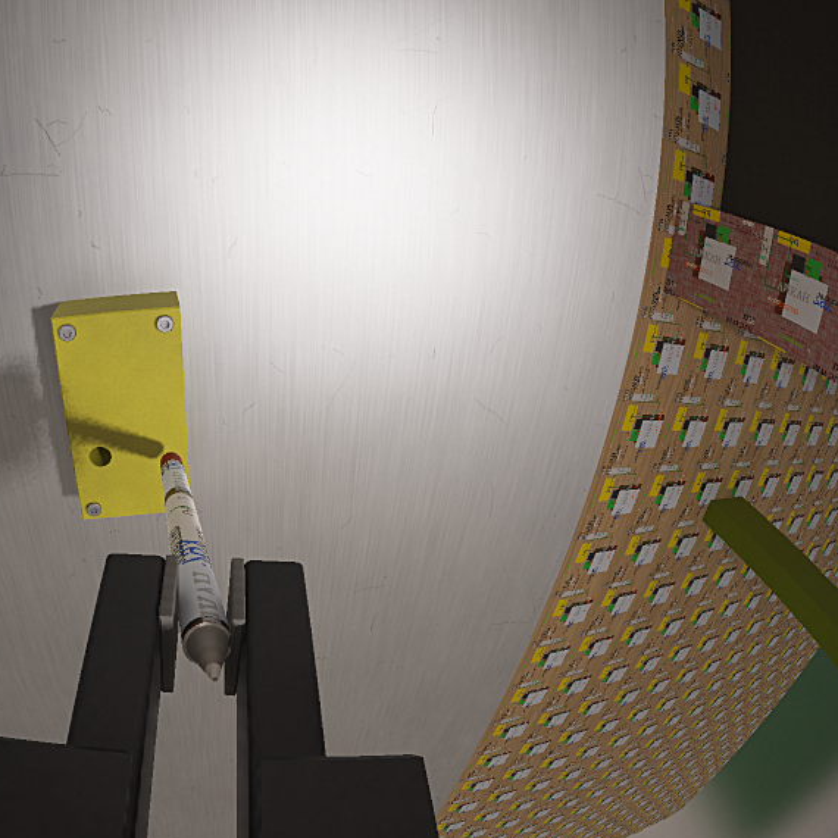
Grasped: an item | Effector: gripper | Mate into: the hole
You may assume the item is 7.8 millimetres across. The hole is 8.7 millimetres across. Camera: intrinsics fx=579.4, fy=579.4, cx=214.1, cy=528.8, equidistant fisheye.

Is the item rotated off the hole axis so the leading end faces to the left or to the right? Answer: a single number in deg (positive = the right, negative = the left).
+1

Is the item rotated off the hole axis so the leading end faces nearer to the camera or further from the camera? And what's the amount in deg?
further, 16 degrees

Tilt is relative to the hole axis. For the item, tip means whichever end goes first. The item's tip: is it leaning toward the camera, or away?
away

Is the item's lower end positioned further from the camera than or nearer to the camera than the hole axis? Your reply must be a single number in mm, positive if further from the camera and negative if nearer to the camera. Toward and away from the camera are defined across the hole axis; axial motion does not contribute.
-6

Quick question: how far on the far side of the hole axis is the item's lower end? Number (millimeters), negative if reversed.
-6

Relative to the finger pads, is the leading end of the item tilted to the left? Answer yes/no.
yes

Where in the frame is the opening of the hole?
(100, 456)

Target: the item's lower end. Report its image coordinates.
(170, 462)

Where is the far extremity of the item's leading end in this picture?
(170, 470)

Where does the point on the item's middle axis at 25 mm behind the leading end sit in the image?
(174, 479)

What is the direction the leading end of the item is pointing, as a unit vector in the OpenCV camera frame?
[-0.12, -0.33, 0.94]

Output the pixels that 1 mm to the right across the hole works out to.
2.6

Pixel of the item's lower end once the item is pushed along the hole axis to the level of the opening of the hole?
(169, 445)

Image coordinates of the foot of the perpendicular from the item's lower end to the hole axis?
(98, 474)

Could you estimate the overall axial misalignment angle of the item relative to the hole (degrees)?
16 degrees
